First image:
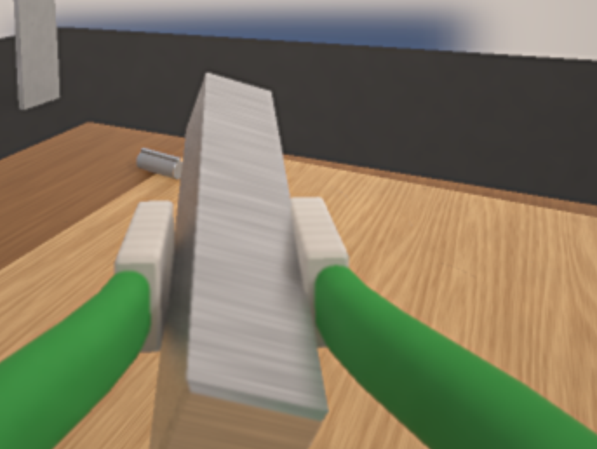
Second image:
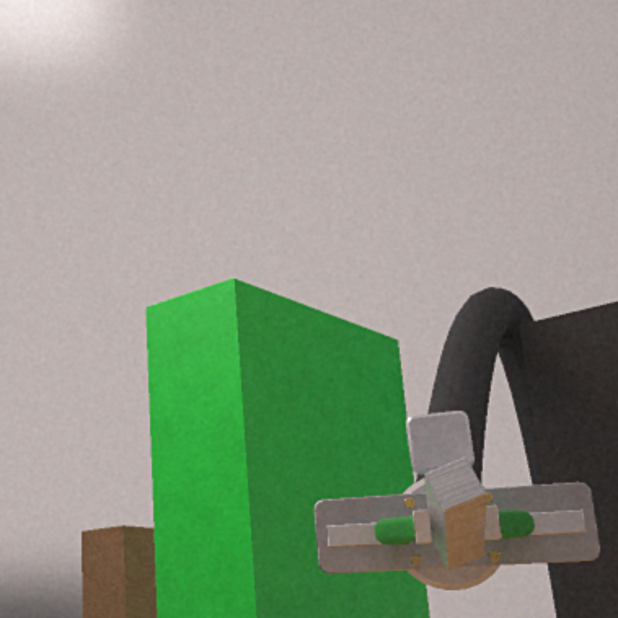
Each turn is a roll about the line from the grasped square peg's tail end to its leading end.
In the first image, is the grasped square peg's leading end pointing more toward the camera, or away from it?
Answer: Away
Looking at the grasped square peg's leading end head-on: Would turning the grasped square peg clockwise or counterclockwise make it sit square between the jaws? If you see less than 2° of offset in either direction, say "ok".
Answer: Clockwise
